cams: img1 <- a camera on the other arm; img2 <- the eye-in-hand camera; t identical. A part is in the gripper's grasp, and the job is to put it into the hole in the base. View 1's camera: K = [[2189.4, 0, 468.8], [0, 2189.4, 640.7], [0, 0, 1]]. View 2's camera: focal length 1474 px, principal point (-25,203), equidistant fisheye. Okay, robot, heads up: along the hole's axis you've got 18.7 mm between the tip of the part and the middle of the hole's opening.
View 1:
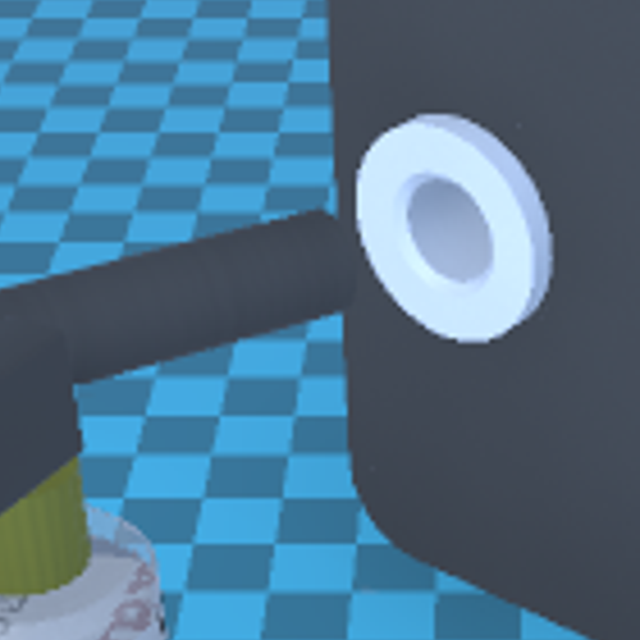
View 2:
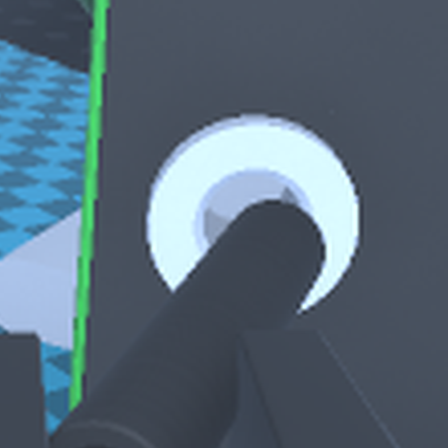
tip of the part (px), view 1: (329,260)
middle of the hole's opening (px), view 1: (442,235)
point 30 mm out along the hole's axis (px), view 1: (259,340)
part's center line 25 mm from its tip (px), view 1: (112,318)
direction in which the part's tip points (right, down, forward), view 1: [0.84, -0.31, 0.44]
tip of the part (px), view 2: (275,249)
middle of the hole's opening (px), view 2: (254,226)
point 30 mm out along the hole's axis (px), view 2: (282,332)
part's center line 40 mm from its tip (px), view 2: (171,396)
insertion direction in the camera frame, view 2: [0.08, -0.34, 0.94]
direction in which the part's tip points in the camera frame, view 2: [0.40, -0.28, 0.87]
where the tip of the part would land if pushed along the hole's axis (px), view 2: (258,191)
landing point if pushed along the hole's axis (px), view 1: (441,198)
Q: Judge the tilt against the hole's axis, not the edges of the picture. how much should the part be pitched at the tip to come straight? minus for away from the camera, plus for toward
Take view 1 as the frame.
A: -14°
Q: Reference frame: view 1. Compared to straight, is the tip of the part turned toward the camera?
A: Yes
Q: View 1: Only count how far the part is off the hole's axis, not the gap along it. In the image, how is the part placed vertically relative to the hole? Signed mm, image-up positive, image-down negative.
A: +3.6 mm
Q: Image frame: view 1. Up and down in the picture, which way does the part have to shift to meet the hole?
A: Down
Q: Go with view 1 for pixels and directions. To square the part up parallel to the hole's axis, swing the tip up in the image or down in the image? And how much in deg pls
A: up, 13°
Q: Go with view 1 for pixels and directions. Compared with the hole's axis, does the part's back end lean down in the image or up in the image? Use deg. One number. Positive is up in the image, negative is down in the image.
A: 13
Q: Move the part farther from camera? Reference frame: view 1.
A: Yes
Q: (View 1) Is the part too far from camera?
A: No
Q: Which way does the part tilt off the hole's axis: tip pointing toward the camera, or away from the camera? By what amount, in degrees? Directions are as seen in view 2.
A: away, 9°
